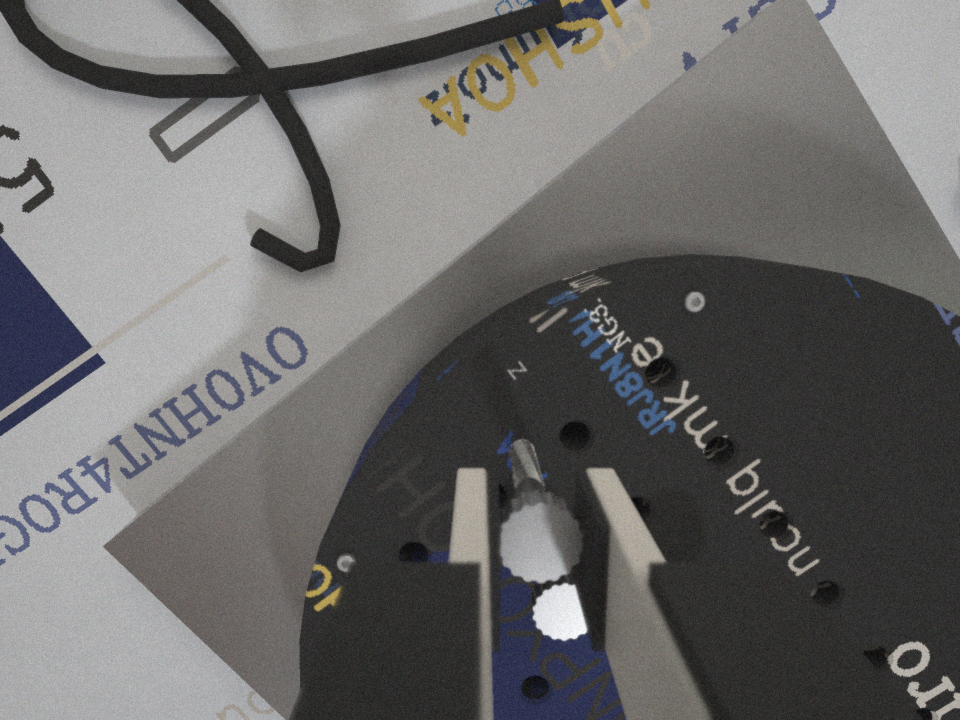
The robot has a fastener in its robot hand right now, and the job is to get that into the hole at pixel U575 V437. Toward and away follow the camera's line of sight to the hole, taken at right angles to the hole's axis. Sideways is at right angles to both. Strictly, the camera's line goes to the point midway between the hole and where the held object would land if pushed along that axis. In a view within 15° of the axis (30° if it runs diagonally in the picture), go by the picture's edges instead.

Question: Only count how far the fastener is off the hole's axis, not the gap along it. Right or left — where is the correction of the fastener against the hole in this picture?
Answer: Right

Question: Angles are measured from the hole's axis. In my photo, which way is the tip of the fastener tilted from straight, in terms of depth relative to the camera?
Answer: Away from the camera
